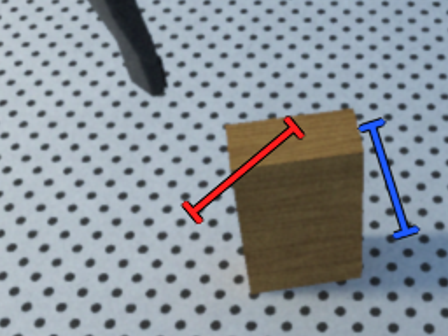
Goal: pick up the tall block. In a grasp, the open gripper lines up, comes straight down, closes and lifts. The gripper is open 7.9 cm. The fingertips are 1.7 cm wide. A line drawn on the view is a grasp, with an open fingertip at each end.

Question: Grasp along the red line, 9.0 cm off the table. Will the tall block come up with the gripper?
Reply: No
